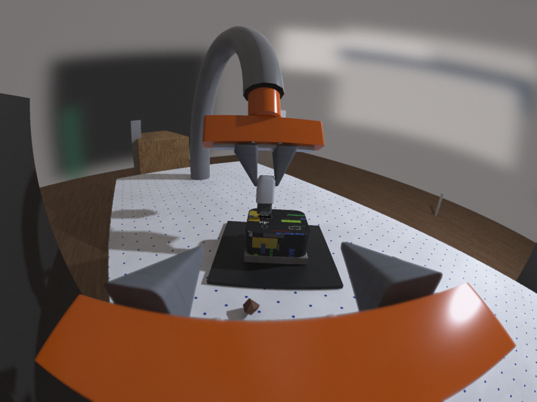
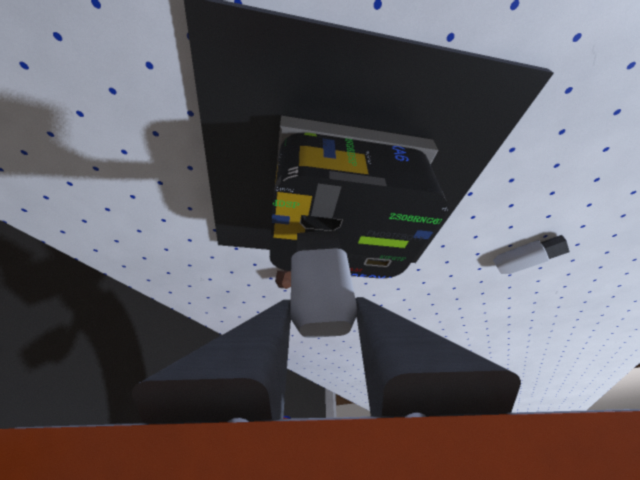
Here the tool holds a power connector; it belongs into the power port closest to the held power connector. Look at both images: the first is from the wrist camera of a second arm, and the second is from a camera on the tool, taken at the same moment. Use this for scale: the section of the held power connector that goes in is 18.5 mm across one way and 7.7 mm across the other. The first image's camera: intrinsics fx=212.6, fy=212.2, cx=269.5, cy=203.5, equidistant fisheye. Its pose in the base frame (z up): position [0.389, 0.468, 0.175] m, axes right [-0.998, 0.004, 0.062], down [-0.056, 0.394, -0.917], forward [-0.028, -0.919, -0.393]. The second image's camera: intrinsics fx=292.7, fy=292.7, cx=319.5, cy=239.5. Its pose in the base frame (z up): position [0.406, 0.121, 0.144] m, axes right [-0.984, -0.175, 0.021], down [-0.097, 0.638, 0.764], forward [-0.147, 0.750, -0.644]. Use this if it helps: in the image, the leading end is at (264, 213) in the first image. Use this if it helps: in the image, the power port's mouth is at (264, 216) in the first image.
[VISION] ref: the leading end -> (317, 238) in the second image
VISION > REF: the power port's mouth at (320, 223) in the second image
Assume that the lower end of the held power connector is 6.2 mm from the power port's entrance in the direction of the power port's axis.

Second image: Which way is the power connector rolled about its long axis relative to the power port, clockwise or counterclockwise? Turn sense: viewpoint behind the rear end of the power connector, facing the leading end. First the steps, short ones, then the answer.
Across its leading end, its midline runs from (297, 239) to (337, 236)
Matched to the power port, that would run from (297, 236) to (336, 239)
So it's rolled about 11° counterclockwise
Answer: Counterclockwise
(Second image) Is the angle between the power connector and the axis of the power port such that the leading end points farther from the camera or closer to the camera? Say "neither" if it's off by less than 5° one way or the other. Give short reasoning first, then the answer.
Leading end at (317, 238)
30 mm back along its center line: (321, 286)
If it were straight, that would be at (318, 295)
The difference has a component of 7.5 px closer to the camera
At about 1.31 px/mm, that's 7.5 / 1.31 = 5.7 mm
Its rear end leans asin(5.7 / 30) = 11° that way, so its leading end points farther from the camera
Answer: Farther
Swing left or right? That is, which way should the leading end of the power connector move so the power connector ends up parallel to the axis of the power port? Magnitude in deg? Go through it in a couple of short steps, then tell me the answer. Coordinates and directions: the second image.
Leading end at (317, 238)
30 mm back along its center line: (321, 286)
If it were straight, that would be at (318, 295)
The difference has a component of 3.3 px right
At about 2.57 px/mm, that's 3.3 / 2.57 = 1.3 mm
Its rear end leans asin(1.3 / 30) = 2° that way, so its leading end points left
Answer: 2° right
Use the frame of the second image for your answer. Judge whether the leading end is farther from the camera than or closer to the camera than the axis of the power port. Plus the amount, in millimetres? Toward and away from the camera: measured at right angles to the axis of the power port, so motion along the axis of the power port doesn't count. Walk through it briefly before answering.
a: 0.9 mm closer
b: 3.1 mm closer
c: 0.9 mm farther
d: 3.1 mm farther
The second image: leading end at (317, 238), power port at (320, 223)
The first image: leading end at (264, 213), power port at (264, 216)
Let g be the gap along the axis, d the offset away from the second image's camera, and s the offset to the right in the second image
s ≈ -1.6 mm
In the second image it looks 6.6 mm out along the axis: 0.73 g + 0.69 d + 0.01 s = 6.6
In the first image it looks 4.0 mm out along the axis: 0.89 g - 0.44 d + 0.09 s = 4.0
Solving: g = 6.2 mm, d = 3.1 mm
Answer: d
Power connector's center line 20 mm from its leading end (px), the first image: (265, 198)
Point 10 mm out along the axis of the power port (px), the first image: (265, 209)
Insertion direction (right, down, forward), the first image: [-0.06, 0.92, 0.39]
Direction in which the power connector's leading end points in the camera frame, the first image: [-0.07, 0.98, 0.21]
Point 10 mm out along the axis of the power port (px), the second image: (321, 239)
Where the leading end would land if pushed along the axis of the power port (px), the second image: (317, 228)
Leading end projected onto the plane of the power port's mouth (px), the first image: (264, 217)
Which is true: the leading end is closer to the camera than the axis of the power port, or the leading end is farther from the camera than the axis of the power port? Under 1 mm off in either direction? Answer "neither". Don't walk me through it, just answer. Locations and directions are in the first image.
Closer
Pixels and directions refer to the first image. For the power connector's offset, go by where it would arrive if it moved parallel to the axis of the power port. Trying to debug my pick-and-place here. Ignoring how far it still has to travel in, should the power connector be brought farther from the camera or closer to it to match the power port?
Farther
